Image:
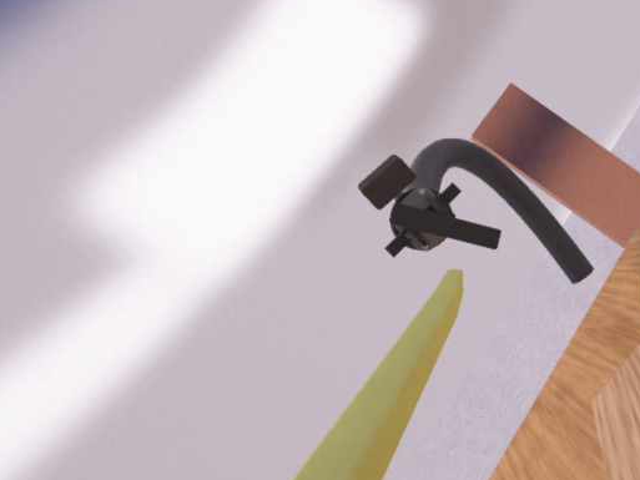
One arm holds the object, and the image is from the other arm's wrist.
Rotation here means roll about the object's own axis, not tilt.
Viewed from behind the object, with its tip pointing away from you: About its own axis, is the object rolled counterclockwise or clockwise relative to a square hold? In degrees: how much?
30.9 degrees clockwise
